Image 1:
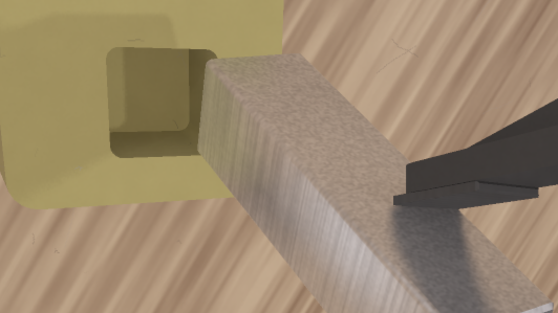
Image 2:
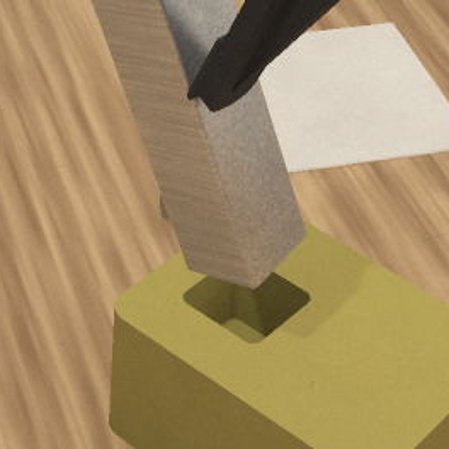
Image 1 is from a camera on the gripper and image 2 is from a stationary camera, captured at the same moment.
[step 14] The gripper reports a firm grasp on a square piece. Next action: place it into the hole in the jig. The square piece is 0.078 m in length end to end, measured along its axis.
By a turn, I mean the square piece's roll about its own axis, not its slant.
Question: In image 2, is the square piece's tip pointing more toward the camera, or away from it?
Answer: Away
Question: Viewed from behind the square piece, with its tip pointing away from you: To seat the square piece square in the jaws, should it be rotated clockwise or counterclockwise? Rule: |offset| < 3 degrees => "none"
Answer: Clockwise
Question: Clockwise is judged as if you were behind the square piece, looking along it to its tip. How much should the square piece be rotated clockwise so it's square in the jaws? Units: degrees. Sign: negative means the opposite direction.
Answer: +18
